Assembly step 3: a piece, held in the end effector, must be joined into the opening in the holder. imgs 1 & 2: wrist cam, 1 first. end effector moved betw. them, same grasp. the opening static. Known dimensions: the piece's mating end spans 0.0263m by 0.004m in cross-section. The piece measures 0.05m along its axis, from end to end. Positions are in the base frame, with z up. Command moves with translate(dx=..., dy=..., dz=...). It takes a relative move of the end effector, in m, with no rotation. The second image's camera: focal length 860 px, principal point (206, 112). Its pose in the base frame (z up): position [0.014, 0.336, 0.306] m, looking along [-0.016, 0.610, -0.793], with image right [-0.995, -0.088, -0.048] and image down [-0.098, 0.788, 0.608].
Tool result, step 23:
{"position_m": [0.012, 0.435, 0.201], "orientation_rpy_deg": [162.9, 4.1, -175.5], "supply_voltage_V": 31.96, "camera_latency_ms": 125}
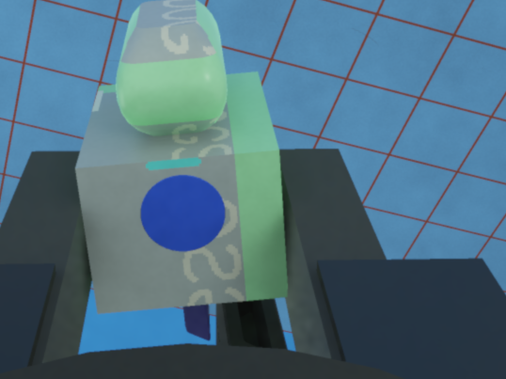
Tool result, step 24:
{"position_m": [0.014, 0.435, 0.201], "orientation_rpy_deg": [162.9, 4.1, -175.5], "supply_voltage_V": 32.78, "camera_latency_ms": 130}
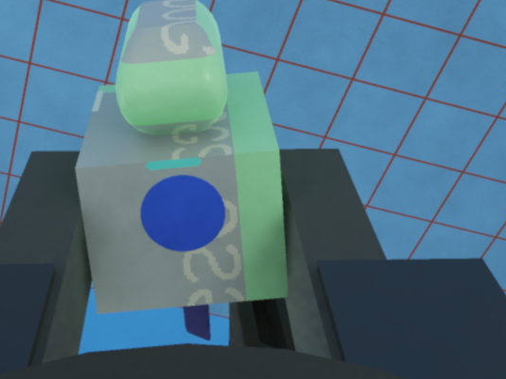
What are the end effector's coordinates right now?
[0.014, 0.435, 0.201]
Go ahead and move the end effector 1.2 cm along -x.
translate(dx=-0.012, dy=0.000, dz=0.000)
